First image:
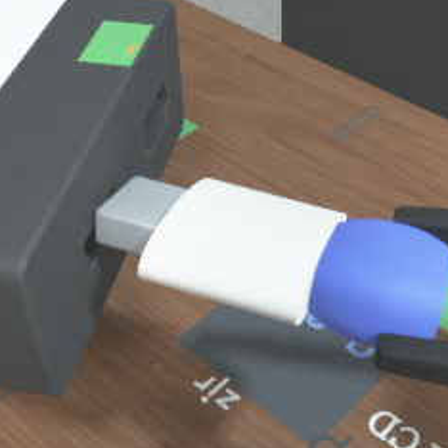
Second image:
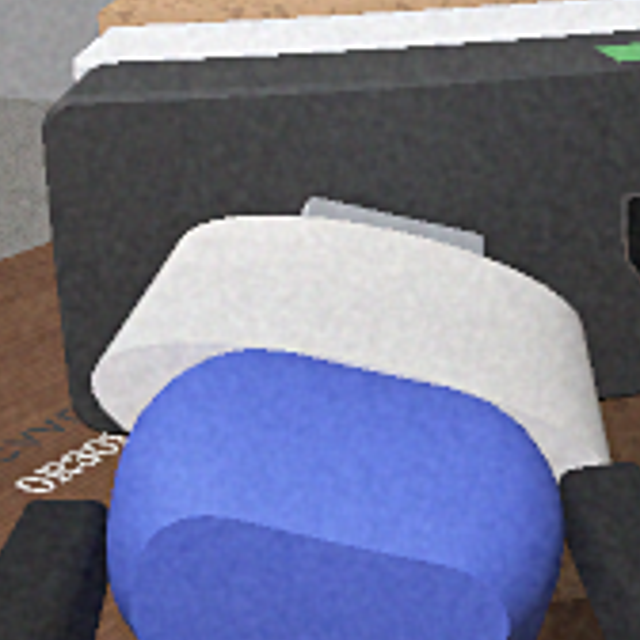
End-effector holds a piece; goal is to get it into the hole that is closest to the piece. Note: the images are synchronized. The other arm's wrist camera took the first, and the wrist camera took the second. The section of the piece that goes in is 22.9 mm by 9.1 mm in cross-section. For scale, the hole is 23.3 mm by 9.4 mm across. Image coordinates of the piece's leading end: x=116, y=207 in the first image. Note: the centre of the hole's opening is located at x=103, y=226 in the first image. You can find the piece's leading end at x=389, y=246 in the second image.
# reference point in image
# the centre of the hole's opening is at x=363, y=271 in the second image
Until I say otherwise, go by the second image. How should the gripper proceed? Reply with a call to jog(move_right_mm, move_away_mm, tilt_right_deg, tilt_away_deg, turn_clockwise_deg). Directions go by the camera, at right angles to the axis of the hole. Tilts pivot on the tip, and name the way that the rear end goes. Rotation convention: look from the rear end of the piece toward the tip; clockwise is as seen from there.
jog(-4.0, 3.5, 8, -1, -16)
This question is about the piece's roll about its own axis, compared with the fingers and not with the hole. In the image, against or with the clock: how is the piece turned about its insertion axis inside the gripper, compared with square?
with the clock
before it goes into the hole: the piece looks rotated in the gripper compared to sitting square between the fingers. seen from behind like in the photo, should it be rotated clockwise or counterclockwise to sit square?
counterclockwise
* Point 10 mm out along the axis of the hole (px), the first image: x=140, y=231
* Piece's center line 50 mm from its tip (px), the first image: x=303, y=260
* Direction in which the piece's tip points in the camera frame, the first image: [-0.93, -0.26, 0.24]
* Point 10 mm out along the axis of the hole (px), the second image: x=367, y=295
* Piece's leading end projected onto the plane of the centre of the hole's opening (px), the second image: x=387, y=240
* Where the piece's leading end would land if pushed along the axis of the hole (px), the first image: x=105, y=206
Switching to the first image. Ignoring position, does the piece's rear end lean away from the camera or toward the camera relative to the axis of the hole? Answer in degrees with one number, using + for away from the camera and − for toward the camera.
-4
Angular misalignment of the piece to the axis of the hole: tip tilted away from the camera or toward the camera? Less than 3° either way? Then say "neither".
Away
